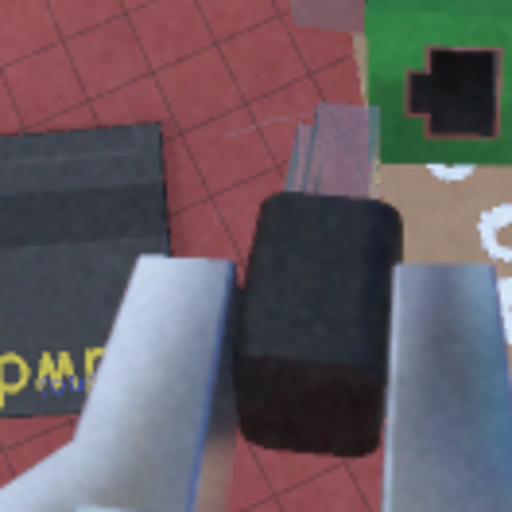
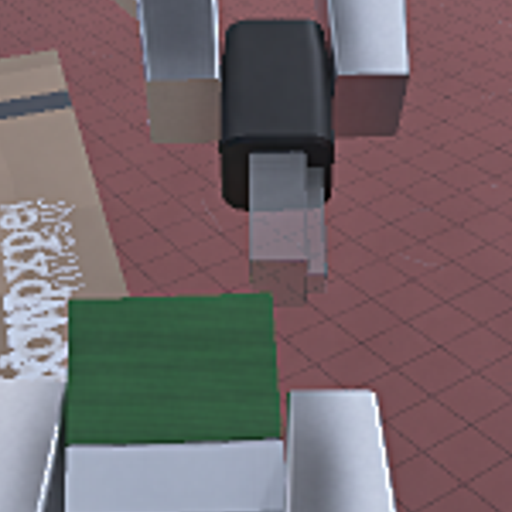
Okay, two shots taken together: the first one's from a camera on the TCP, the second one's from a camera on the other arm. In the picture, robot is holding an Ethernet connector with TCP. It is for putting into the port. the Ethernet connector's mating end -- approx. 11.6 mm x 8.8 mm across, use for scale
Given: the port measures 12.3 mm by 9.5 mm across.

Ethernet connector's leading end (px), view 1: (350, 142)
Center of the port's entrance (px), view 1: (463, 93)
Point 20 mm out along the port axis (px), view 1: (463, 225)
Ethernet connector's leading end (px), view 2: (278, 285)
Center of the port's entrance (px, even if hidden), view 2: (175, 338)
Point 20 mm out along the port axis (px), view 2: (172, 187)
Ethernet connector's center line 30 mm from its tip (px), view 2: (275, 82)
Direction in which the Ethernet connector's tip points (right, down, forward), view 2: [0.01, 0.76, -0.65]
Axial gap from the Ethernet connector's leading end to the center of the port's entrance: 6.8 mm
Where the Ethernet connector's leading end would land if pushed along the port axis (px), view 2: (282, 339)
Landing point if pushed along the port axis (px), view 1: (354, 101)

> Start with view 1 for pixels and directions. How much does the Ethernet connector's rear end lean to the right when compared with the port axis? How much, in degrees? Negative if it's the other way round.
-2.8

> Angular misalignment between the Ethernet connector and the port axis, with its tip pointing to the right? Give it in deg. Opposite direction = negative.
2.8

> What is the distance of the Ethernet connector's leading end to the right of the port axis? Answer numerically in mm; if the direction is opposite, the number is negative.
-12.0
